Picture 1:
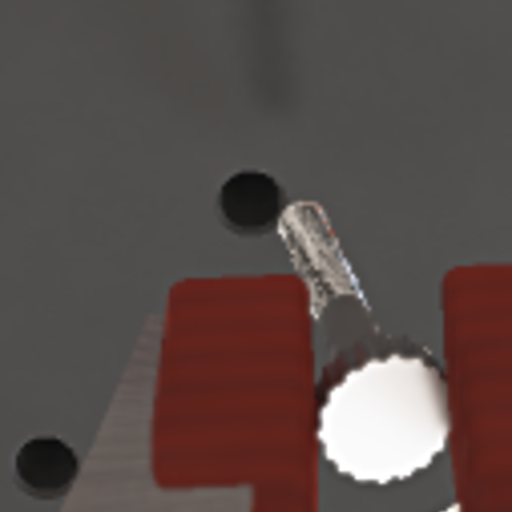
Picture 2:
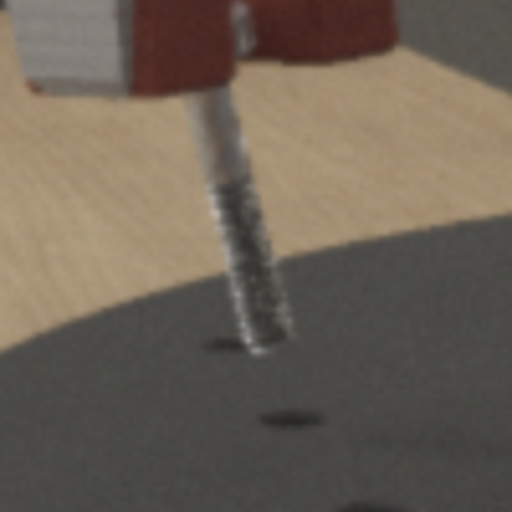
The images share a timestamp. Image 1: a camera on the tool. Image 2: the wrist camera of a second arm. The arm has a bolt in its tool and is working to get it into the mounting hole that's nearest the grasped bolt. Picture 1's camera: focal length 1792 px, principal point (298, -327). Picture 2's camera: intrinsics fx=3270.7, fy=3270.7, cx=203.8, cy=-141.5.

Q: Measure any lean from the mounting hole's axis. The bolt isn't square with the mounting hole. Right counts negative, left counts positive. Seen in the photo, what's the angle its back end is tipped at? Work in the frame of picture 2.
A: 10°

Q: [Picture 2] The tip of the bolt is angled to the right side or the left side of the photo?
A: It is angled to the right side.

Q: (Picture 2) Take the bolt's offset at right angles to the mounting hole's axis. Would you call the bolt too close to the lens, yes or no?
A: Yes

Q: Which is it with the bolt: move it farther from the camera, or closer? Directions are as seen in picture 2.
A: Move it farther from the camera, 3.5 mm.

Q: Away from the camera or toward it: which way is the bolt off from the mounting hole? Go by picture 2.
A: toward

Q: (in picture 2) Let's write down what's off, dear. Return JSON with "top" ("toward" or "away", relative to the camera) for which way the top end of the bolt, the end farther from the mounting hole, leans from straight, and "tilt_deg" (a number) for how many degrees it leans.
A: {"top": "toward", "tilt_deg": 8}

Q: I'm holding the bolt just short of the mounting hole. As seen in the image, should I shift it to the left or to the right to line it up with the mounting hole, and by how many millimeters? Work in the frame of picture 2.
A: To the right, 1.3 mm
